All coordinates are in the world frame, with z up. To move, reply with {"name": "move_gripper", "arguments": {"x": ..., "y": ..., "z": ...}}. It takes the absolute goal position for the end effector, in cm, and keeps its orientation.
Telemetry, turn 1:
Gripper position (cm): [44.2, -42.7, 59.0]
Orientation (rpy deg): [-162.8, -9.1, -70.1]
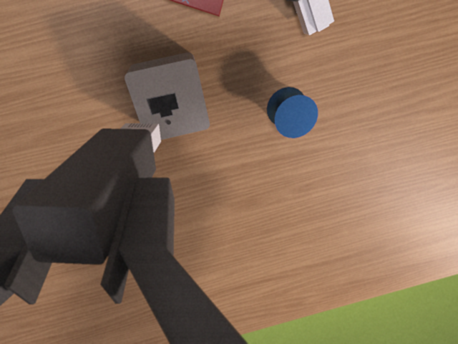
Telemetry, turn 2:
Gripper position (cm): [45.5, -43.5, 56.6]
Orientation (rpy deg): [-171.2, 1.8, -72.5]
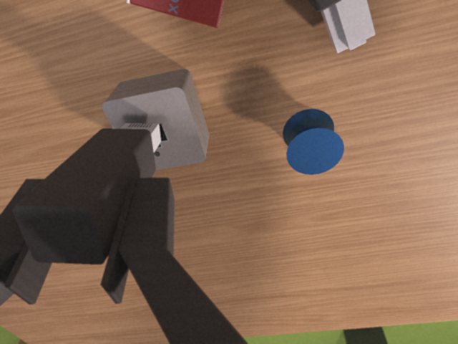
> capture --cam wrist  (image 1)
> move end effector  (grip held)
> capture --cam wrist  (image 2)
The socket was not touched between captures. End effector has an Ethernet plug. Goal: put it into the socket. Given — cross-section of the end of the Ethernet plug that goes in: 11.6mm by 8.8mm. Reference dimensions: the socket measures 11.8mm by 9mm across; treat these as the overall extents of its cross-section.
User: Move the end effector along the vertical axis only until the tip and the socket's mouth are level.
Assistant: {"name": "move_gripper", "arguments": {"x": 45.5, "y": -43.5, "z": 56.4}}

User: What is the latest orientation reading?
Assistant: [-171.2, 1.8, -72.5]

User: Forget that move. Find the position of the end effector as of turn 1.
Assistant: [44.2, -42.7, 59.0]
